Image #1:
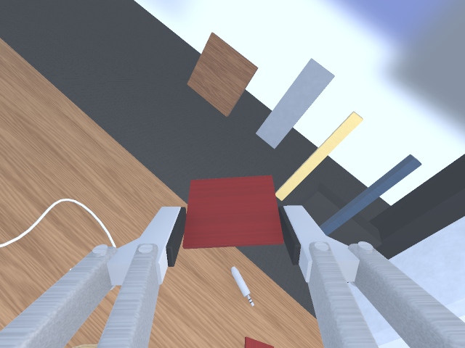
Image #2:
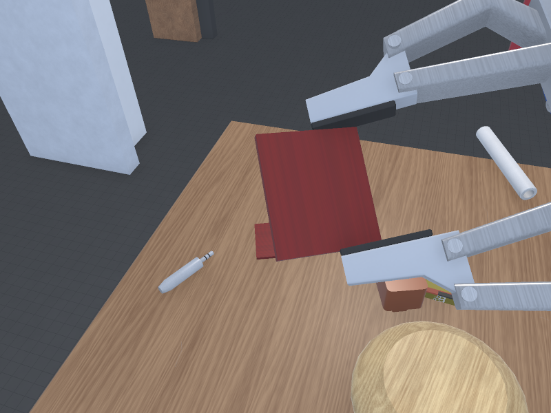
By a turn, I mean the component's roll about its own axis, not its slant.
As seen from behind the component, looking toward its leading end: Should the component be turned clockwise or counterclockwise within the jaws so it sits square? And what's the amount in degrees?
4° clockwise

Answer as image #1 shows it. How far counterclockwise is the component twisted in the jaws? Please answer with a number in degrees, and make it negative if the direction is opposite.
4

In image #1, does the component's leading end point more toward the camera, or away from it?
Away

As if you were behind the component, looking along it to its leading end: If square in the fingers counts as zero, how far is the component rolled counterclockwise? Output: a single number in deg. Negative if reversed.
4
